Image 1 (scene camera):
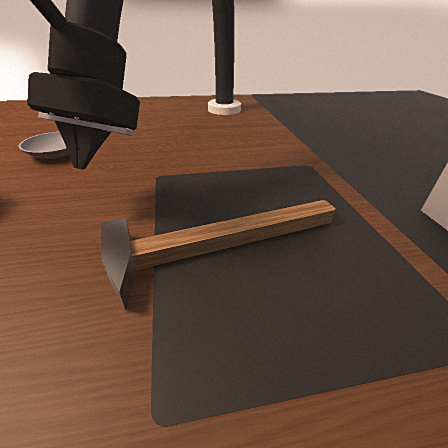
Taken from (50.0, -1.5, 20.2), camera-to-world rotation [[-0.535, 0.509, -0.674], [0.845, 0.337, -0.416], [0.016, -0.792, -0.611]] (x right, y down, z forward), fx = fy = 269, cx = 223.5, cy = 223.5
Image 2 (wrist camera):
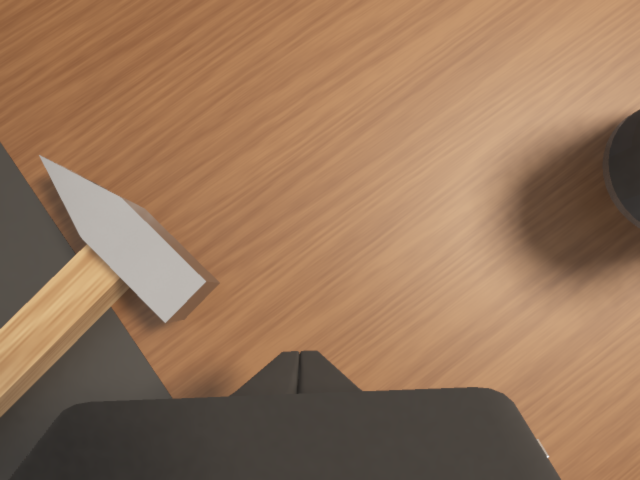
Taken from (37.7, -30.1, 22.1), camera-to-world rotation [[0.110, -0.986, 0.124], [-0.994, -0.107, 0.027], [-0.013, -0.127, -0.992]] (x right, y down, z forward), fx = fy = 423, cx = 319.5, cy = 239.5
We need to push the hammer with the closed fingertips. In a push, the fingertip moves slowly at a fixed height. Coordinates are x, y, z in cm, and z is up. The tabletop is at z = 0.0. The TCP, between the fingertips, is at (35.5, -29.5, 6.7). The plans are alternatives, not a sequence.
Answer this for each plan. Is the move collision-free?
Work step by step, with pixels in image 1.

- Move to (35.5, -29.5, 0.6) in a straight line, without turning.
Path of the gripper's tip: (79, 168) to (94, 213)
Height above the table: 6.7 cm to 0.6 cm
Nothing is in the way.
Answer: Yes

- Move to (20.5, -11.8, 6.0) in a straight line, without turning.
Path of the gripper's tip: (79, 168) to (280, 165)
Height above the table: 6.7 cm to 6.0 cm
Nothing is in the way.
Answer: Yes

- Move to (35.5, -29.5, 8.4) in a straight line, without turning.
Path of the gripper's tip: (79, 168) to (74, 154)
Height above the table: 6.7 cm to 8.4 cm
Nothing is in the way.
Answer: Yes
